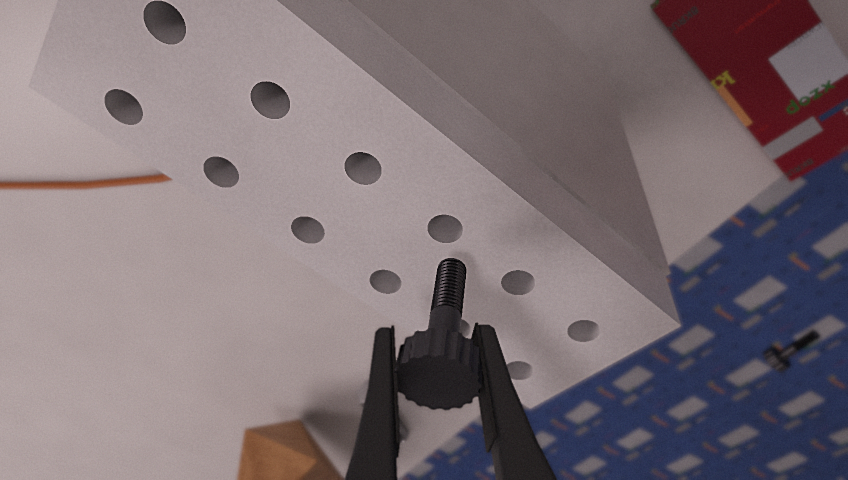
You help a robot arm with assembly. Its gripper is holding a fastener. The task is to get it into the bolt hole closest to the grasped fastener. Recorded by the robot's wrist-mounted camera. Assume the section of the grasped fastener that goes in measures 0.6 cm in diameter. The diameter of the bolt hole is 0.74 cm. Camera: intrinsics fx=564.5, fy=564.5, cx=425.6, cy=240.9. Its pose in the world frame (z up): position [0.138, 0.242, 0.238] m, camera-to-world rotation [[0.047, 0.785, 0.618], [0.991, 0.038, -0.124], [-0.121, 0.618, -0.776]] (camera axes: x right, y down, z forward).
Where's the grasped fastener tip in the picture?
(452, 268)
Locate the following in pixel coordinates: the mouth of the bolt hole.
(445, 229)
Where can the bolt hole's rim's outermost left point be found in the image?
(427, 226)
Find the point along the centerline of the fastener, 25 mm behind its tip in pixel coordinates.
(439, 366)
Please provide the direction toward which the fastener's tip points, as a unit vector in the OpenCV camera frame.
[0.12, -0.62, 0.78]
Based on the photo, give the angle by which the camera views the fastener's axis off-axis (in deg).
41°
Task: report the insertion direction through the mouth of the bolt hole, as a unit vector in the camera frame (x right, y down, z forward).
[0.12, -0.62, 0.78]
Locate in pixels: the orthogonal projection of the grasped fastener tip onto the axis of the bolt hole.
(441, 251)
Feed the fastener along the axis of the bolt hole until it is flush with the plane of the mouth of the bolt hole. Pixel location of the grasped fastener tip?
(455, 245)
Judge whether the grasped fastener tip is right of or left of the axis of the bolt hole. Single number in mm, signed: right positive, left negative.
2.6
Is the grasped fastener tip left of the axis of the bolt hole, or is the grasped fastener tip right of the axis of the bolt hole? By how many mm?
right, 2.6 mm
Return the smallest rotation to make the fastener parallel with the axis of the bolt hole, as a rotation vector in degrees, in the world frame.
[0, 0, 0]
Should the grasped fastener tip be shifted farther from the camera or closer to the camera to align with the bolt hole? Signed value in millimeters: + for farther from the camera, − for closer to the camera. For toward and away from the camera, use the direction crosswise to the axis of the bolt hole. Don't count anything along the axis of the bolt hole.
-3.9
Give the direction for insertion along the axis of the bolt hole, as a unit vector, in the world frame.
[0.00, 0.00, -1.00]
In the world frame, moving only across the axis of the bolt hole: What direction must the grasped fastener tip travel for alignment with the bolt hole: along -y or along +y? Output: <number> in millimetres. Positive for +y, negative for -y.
-2.0
